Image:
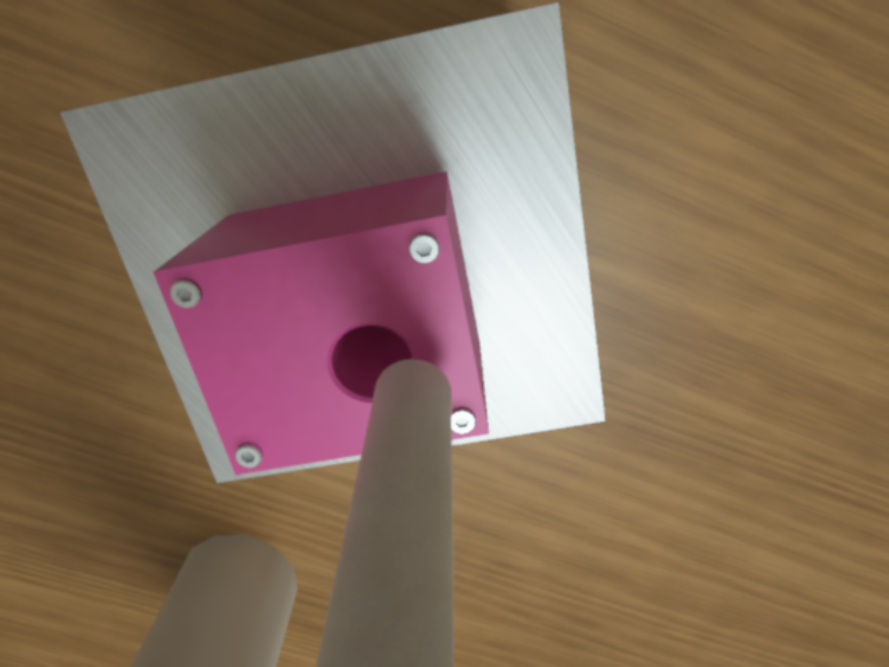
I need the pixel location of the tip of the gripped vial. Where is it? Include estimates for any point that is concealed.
x=413, y=391
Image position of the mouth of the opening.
x=371, y=364
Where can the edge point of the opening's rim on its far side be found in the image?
x=366, y=399
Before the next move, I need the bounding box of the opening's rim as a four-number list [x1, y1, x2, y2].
[331, 326, 412, 399]
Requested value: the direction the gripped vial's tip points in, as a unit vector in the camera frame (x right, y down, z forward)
[0.01, -0.41, 0.91]
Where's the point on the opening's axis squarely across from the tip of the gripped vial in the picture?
x=367, y=382
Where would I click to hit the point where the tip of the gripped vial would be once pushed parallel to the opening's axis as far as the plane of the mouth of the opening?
x=415, y=372
